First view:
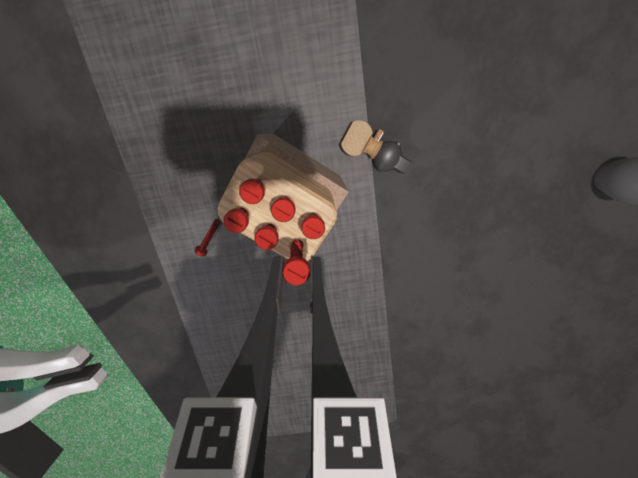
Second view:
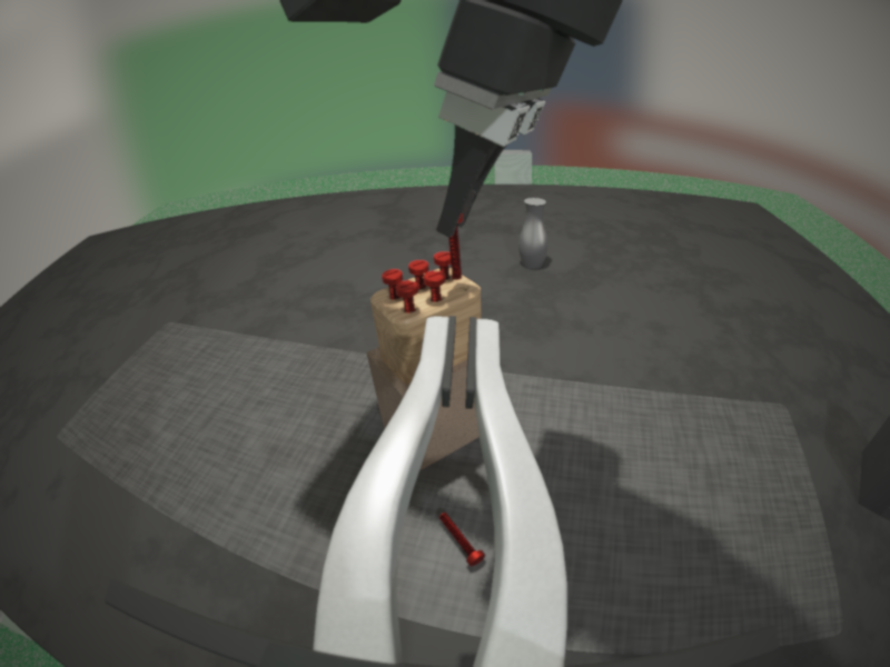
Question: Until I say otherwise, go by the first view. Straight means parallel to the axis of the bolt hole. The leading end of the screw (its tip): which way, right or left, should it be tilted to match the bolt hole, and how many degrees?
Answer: Right, 3°

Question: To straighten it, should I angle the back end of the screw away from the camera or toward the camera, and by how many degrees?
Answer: Away from the camera, 4 degrees

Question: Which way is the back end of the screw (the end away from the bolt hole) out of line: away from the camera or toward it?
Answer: Toward it

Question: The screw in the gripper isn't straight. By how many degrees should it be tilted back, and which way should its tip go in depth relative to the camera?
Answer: 4°, tip toward the camera

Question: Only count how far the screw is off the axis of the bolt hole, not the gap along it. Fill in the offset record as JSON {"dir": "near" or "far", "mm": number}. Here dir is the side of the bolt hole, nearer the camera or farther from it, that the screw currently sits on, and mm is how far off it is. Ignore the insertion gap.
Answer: {"dir": "near", "mm": 2.2}

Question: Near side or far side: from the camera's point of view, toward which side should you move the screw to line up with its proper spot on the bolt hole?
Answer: Far side

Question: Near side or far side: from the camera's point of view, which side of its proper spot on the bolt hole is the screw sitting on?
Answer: Near side
